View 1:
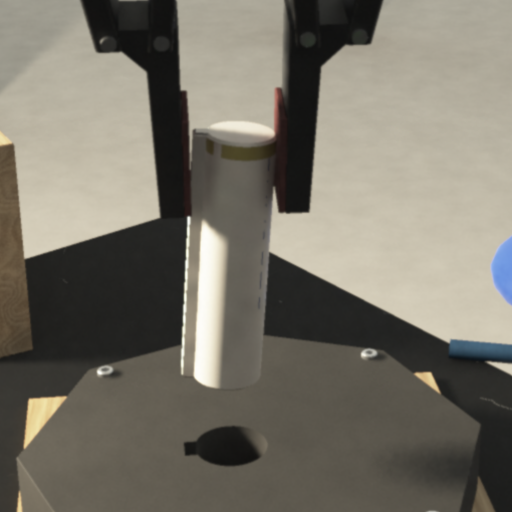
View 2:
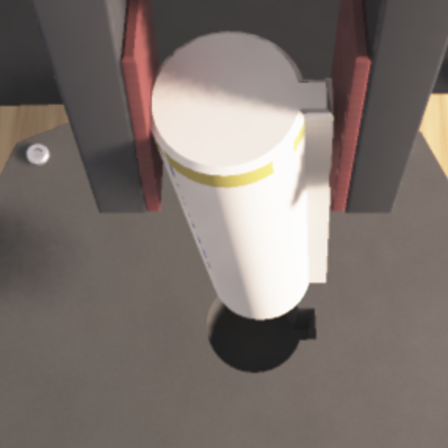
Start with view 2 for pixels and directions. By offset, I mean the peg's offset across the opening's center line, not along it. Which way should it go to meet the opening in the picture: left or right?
Left
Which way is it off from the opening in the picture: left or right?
Right
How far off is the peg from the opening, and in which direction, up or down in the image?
5.1 mm up
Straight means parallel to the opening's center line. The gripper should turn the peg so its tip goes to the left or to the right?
So the tip goes to the left.
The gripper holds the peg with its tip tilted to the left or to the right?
The tip is tilted to the right.
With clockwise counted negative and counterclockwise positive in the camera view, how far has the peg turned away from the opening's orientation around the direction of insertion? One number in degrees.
-1.7°
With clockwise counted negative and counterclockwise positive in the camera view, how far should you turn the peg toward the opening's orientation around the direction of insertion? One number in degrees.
+1.7°
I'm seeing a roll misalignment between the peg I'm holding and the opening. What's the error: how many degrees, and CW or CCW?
1.7° CW
